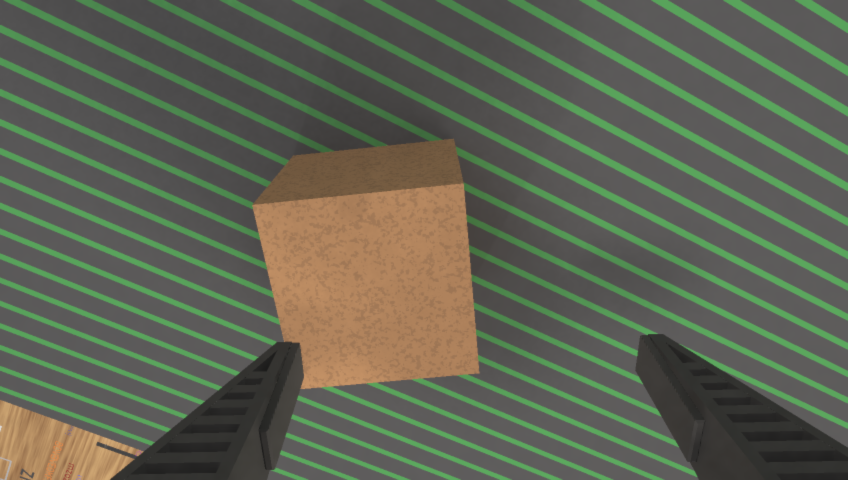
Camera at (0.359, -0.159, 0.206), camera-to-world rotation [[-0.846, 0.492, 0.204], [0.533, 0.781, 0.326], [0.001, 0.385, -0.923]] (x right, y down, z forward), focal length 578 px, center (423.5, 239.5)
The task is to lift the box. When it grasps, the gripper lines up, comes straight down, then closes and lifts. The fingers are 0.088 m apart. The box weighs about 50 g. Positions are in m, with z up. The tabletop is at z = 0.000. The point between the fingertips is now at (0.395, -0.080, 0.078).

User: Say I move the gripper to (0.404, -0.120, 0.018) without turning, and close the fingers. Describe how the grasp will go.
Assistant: It's held firmly, and lifts cleanly.

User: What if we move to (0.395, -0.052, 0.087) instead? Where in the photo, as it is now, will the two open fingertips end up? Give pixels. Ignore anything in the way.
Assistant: (357, 453) and (692, 447)

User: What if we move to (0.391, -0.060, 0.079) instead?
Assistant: (358, 407) and (685, 400)

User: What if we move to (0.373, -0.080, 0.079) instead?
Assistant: (372, 322) and (720, 315)
